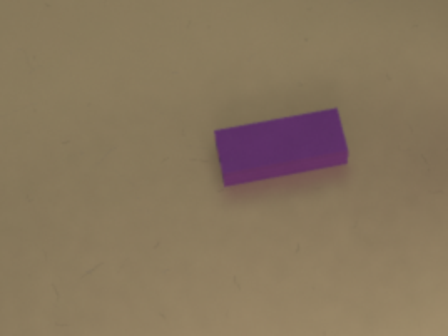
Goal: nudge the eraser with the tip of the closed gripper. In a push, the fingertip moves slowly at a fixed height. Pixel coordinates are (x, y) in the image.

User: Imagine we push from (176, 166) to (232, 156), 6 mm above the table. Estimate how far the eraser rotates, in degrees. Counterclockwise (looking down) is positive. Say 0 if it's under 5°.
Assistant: 0
